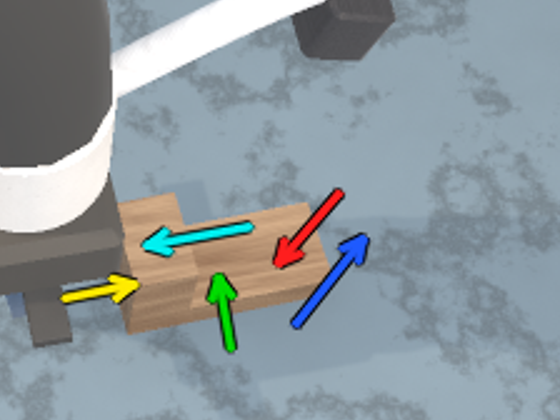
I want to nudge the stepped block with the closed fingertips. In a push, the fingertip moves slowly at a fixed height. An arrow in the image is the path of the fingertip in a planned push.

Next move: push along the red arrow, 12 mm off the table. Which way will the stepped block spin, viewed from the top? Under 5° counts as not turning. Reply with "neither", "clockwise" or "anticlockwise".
clockwise
